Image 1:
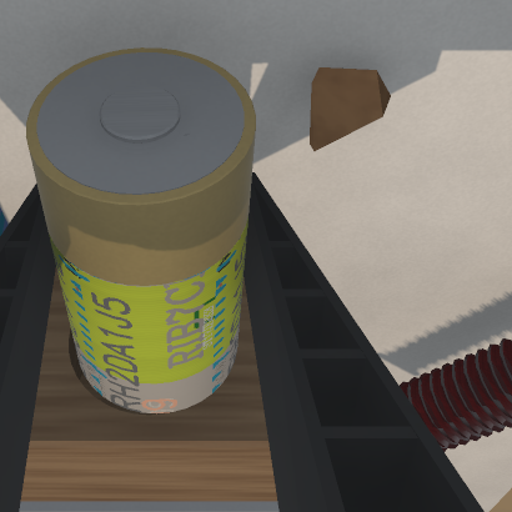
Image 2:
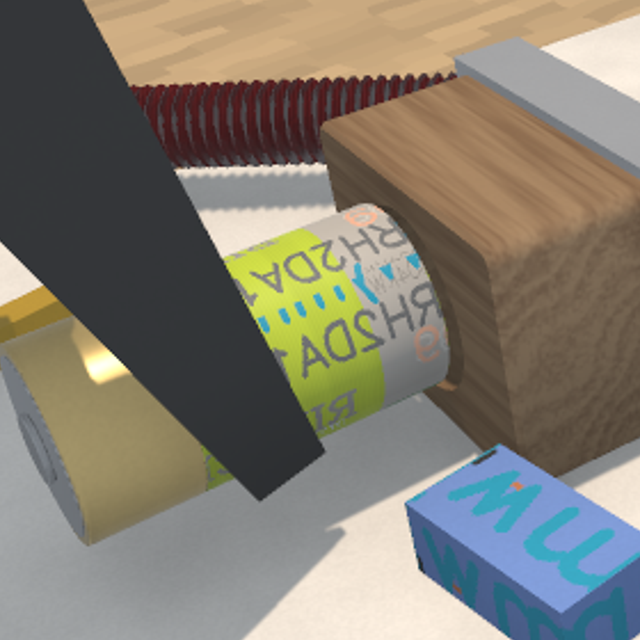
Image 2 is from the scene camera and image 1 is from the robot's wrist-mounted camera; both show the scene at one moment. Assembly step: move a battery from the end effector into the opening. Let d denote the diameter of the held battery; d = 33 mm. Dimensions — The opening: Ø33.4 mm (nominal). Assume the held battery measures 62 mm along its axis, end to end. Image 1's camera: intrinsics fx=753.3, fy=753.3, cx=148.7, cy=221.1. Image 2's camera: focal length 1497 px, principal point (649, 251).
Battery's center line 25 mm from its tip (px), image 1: (151, 266)
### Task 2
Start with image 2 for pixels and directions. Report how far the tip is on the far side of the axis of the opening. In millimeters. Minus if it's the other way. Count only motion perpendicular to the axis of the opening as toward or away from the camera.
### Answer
0.8
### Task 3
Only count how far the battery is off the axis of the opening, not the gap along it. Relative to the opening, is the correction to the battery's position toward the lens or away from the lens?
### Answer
Toward the lens
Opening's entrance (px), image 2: (415, 298)
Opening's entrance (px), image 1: (148, 340)
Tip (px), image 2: (400, 294)
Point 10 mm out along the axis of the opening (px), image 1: (148, 313)
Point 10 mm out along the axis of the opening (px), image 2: (361, 320)
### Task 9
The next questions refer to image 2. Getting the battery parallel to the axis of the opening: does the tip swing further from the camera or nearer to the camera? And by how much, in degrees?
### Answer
2° nearer
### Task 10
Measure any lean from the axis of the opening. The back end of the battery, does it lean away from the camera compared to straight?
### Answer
No
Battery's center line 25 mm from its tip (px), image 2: (263, 352)
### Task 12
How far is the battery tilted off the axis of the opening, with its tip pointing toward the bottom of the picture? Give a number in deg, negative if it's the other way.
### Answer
-1
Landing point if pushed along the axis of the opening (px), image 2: (410, 290)
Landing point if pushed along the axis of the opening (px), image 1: (156, 344)
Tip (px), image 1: (156, 339)
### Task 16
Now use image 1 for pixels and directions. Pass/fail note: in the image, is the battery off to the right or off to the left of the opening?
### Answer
Off to the right
